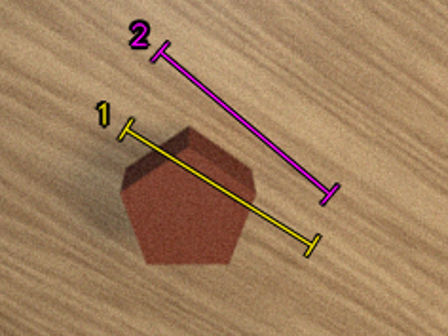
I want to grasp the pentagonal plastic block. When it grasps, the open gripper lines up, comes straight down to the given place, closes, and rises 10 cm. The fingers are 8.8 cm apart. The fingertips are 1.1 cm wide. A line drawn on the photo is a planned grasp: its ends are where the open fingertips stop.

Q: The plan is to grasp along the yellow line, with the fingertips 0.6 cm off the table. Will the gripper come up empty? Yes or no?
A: No
